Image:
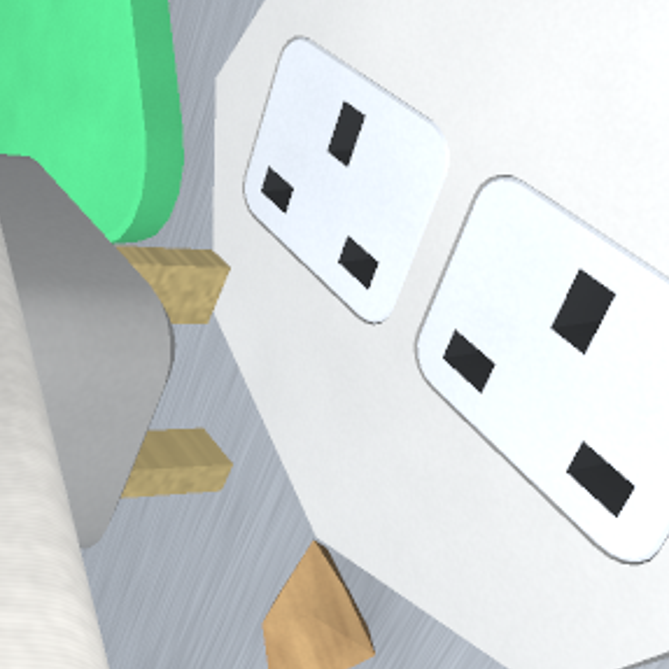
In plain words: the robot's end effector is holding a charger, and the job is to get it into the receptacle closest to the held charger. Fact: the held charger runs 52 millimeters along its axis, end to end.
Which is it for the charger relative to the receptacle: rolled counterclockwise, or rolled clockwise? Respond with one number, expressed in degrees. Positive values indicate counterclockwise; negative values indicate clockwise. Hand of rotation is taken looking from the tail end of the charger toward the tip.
3
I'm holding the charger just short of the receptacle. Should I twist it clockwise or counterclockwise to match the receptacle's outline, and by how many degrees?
Clockwise, 3 degrees.
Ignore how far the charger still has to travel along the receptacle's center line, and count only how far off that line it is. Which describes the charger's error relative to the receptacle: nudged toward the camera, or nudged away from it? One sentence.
It's nudged away from the camera.
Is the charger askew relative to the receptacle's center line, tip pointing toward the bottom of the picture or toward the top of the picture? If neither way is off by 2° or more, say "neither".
down
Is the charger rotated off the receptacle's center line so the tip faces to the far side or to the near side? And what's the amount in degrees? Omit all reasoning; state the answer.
far side, 7°
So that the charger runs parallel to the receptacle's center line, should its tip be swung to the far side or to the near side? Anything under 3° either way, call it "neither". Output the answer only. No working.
near side
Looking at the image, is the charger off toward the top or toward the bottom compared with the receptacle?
It's off toward the top of the image.
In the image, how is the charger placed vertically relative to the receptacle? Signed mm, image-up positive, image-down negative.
+9 mm
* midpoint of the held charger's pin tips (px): (192, 337)
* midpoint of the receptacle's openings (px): (558, 359)
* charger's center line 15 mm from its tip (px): (89, 337)
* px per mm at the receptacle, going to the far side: 6.7
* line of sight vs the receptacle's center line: 42°
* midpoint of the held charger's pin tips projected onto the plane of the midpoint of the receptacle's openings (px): (469, 300)
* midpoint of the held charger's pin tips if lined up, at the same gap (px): (262, 407)
